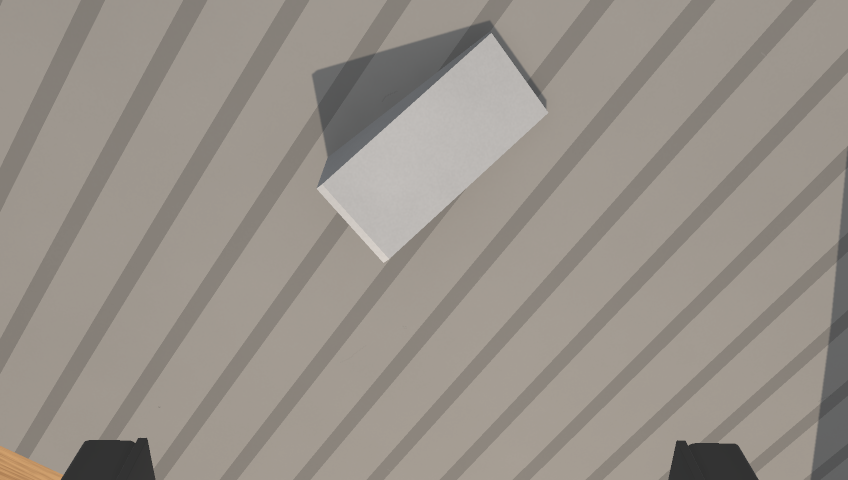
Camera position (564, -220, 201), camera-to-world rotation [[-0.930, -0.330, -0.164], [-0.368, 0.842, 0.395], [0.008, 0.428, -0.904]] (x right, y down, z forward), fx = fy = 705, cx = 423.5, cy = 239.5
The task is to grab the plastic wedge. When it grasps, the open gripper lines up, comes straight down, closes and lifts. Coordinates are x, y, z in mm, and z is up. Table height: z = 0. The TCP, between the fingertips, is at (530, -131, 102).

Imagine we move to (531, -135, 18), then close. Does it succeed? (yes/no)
no

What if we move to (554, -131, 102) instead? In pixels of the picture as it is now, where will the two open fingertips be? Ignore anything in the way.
(22, 438) and (551, 440)

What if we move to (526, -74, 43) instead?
(194, 469) and (516, 470)

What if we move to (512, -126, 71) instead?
(274, 416) and (681, 418)

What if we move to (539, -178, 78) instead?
(208, 185) and (711, 190)

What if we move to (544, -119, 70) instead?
(128, 392) and (540, 394)

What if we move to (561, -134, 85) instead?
(29, 354) and (508, 357)
